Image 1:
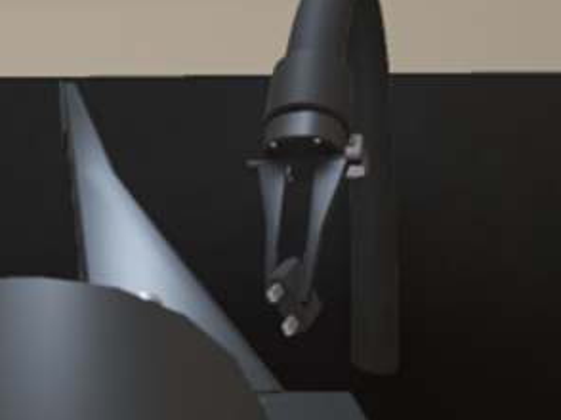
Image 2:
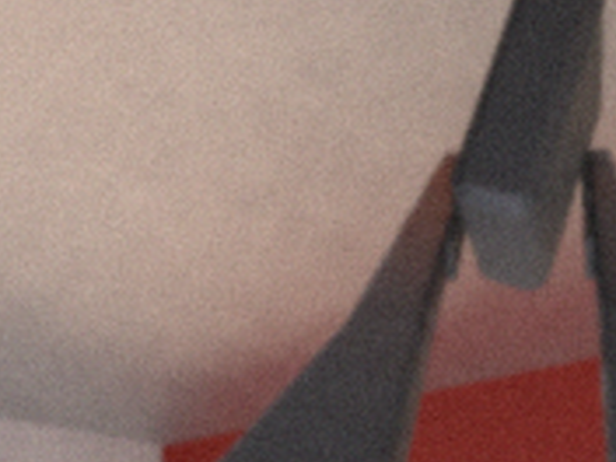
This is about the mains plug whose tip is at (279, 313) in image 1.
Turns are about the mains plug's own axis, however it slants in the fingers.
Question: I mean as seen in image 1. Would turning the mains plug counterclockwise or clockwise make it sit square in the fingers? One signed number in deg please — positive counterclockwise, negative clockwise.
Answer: -17.6
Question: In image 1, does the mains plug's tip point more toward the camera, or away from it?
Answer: Toward
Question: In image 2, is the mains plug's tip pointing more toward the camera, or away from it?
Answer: Away
